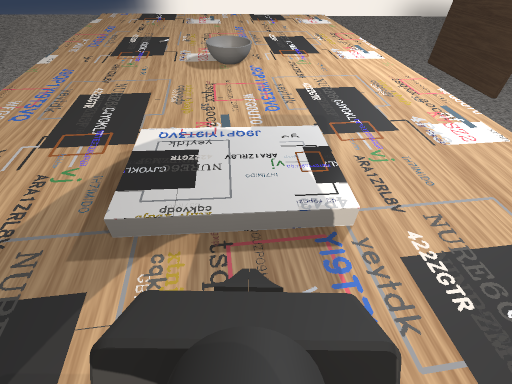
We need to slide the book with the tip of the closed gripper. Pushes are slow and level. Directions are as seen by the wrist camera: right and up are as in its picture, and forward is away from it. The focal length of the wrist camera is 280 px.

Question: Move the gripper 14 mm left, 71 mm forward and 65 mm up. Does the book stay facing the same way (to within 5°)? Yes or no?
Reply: Yes

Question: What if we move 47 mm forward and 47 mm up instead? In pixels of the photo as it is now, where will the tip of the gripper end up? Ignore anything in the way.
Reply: [250, 198]

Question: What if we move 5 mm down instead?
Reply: [248, 284]

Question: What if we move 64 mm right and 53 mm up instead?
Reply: [352, 191]
